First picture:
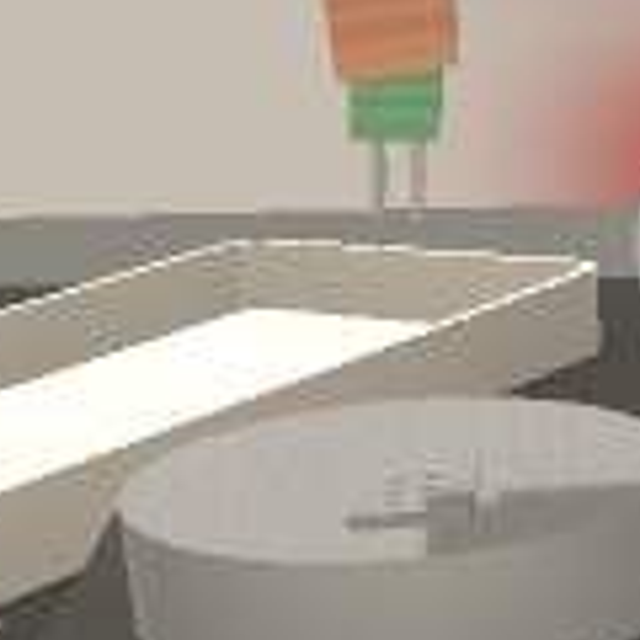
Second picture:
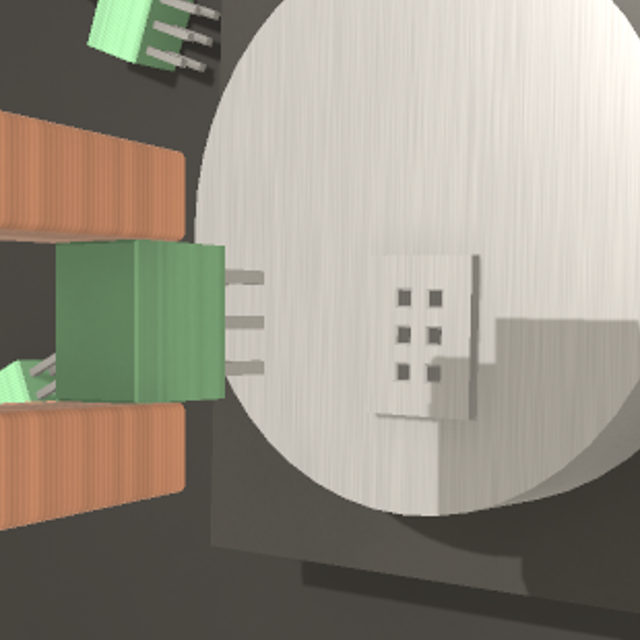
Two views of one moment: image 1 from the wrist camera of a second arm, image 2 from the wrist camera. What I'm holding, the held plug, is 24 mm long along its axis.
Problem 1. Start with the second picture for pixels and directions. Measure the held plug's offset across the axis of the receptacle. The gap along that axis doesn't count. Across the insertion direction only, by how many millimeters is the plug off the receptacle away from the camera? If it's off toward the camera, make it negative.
-1 mm
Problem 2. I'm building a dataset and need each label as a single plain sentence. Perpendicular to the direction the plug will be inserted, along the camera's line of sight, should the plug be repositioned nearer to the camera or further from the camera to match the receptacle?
It should be repositioned further from the camera.
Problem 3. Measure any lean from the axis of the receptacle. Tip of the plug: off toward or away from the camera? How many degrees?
Away, 4°
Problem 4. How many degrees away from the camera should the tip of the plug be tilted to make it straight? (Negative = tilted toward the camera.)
-4°
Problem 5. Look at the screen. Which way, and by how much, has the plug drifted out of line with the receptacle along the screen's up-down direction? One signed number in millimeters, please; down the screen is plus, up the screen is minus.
-2 mm
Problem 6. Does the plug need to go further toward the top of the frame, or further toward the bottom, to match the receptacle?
Further toward the bottom
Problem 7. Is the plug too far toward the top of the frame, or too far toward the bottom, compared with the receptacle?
Too far toward the top
